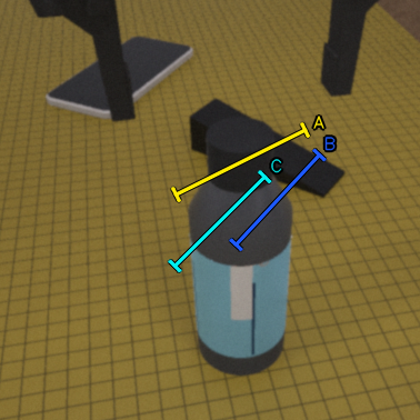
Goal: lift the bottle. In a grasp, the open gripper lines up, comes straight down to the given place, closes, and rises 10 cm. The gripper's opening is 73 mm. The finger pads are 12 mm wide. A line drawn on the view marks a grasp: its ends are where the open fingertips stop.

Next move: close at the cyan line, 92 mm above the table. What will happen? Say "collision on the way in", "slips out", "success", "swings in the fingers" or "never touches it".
success
